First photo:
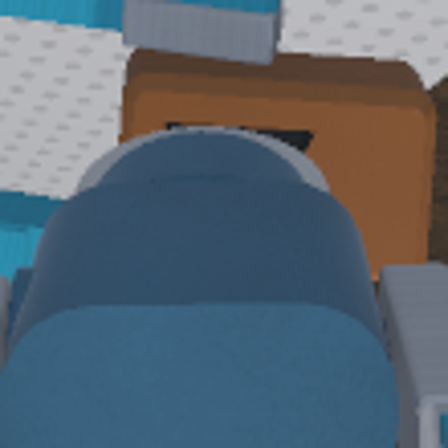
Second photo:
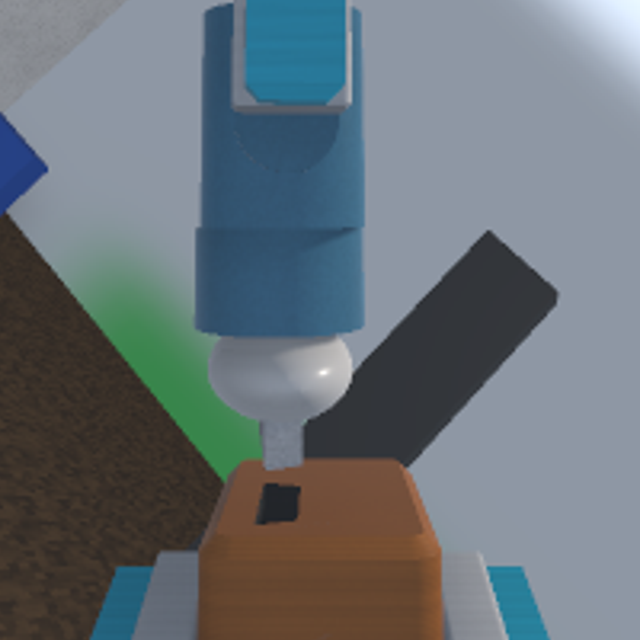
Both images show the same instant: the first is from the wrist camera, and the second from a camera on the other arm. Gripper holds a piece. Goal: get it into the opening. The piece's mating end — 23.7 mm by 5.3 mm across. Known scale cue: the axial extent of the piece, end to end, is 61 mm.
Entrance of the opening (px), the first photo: (238, 144)
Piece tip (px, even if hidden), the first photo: (202, 166)
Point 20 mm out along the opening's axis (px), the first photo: (245, 202)
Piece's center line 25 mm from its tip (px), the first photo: (200, 245)
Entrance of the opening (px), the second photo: (279, 502)
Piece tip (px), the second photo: (279, 450)
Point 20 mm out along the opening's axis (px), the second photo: (280, 360)
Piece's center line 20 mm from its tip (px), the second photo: (279, 306)
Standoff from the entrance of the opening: 8 mm
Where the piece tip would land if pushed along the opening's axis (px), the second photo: (279, 513)
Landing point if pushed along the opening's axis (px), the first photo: (201, 144)

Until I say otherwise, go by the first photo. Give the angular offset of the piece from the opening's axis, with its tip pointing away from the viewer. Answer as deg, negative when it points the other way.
0.7

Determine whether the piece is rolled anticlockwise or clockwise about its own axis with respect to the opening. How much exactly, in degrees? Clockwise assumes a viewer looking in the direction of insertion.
5.2° anticlockwise

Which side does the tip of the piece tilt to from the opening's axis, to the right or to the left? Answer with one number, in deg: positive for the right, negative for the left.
1.4

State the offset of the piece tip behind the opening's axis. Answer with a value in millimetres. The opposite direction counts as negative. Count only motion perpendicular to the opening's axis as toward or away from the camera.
-1

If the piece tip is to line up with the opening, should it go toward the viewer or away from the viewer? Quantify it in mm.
1 mm away

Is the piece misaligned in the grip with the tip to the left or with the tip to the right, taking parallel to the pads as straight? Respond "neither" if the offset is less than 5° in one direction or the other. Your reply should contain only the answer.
neither

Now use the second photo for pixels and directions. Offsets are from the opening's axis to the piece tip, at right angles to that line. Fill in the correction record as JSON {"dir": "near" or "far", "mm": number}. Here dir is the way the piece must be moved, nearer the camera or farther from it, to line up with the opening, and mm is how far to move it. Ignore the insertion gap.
{"dir": "far", "mm": 6}

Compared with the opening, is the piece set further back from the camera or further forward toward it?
Further forward
